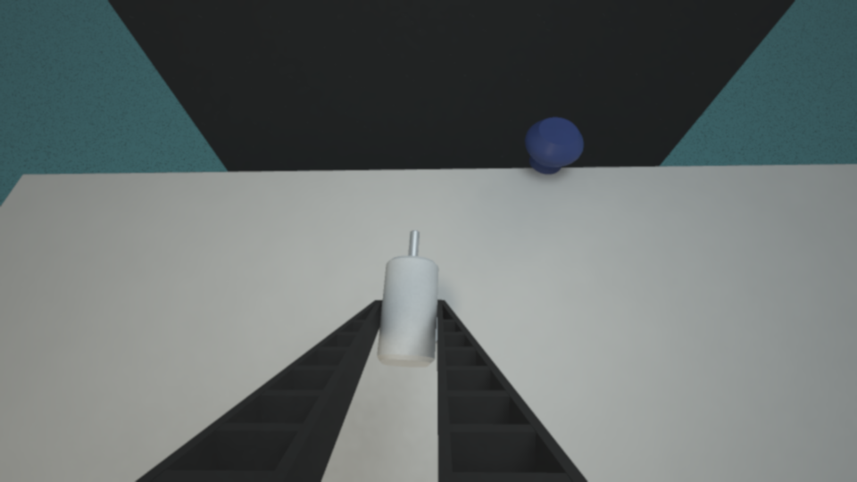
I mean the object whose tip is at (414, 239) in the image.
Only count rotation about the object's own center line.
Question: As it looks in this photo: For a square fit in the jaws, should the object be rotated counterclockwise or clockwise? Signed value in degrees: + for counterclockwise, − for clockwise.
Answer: +6
